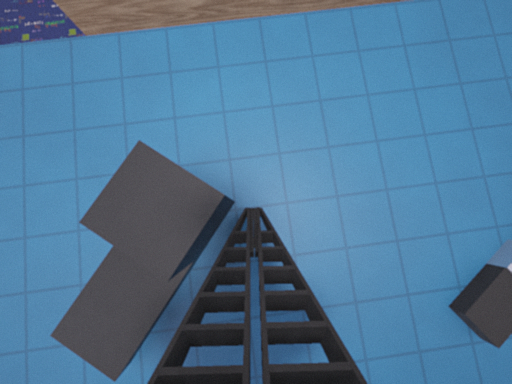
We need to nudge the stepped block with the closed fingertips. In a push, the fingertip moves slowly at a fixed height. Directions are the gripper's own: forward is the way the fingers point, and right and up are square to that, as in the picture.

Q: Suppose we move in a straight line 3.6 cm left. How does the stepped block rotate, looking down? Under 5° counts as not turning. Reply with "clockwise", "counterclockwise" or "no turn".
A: counterclockwise

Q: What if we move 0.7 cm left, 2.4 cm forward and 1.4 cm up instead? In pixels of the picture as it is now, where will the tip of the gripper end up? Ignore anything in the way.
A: (243, 176)
